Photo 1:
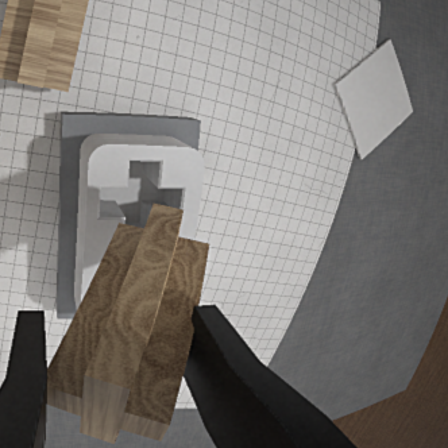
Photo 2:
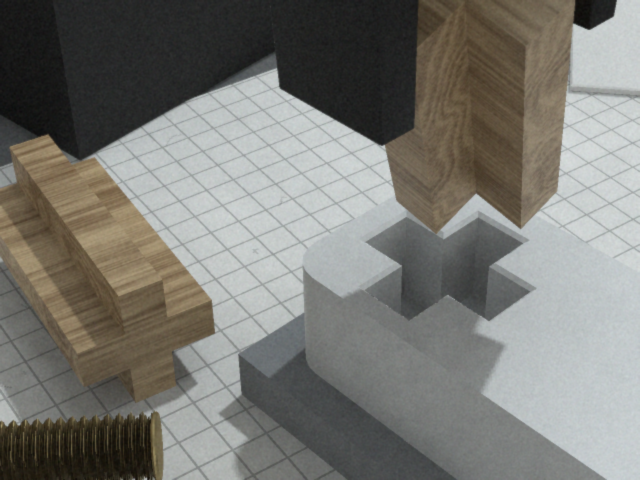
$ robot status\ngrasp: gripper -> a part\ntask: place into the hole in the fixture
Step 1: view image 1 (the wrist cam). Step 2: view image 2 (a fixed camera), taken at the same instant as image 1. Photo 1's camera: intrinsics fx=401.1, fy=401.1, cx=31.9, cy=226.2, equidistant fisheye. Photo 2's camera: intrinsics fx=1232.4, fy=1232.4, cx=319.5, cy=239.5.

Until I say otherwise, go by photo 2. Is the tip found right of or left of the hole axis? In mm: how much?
4.7 mm right
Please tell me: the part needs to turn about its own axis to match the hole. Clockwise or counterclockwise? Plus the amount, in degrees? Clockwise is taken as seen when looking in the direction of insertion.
0.0°
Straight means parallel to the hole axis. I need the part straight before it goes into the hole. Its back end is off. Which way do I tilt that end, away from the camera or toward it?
Away from the camera.
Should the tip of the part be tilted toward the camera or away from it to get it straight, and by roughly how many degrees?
Toward the camera, 30.4°
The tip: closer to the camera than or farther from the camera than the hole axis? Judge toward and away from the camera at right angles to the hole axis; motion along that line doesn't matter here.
Closer
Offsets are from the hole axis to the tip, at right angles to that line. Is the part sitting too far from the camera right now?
No
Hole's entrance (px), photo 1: (142, 203)
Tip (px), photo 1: (162, 244)
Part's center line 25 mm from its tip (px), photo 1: (147, 290)
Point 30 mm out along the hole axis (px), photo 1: (162, 229)
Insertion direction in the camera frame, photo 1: [0.00, -0.37, 0.93]
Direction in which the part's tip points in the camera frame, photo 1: [0.43, -0.58, 0.69]
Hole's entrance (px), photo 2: (445, 262)
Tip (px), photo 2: (474, 158)
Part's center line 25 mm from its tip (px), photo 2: (470, 102)
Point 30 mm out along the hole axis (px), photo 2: (452, 153)
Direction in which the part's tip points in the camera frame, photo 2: [0.14, 0.36, 0.92]
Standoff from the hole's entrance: 31.3 mm
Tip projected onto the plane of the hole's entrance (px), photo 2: (465, 274)
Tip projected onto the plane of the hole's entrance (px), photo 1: (141, 215)
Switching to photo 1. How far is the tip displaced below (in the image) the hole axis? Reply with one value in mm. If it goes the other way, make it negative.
5.8
